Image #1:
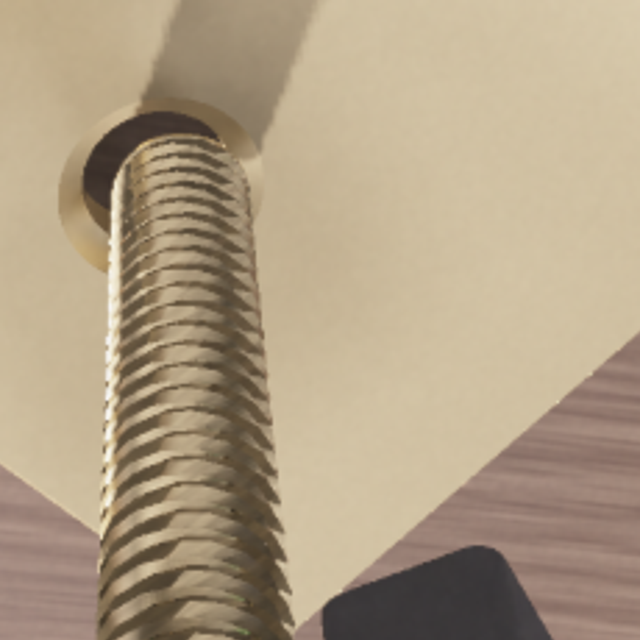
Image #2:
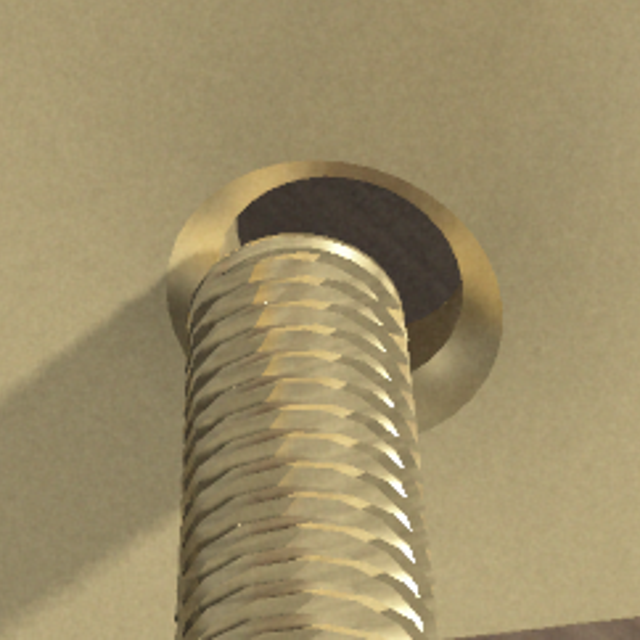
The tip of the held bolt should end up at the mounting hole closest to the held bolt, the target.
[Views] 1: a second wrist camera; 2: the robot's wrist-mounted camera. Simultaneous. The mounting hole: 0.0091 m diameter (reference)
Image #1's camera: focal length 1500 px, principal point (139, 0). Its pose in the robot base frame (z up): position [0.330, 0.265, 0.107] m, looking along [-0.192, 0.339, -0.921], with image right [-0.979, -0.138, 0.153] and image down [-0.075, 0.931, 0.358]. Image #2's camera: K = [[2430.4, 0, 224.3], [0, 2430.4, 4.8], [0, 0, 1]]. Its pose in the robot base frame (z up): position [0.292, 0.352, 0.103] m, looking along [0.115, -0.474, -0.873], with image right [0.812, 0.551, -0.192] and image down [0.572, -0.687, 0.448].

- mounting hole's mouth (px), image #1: (161, 193)
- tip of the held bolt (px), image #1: (181, 187)
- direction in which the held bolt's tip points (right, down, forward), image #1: [0.01, -0.45, 0.89]
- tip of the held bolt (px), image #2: (296, 321)
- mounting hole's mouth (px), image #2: (332, 307)
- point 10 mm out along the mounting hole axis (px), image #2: (285, 479)
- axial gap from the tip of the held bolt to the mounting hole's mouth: 0.8 mm
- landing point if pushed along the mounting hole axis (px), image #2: (299, 308)
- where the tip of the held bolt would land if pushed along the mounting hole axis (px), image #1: (178, 181)
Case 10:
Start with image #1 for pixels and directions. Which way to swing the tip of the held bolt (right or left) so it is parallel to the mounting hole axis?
left
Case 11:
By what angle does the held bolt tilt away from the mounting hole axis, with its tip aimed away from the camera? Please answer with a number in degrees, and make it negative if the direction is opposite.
-2
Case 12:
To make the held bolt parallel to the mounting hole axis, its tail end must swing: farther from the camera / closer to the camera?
closer
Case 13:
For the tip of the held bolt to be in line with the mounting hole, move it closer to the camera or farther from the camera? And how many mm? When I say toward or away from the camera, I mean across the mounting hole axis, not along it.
0.4 mm farther
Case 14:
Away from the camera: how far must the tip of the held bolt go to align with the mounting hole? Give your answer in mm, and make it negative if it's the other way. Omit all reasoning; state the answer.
+0.4
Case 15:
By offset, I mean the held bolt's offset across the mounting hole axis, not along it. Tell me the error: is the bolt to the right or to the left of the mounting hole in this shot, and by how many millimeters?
To the right, 1.2 millimeters
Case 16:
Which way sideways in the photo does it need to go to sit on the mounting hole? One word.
left
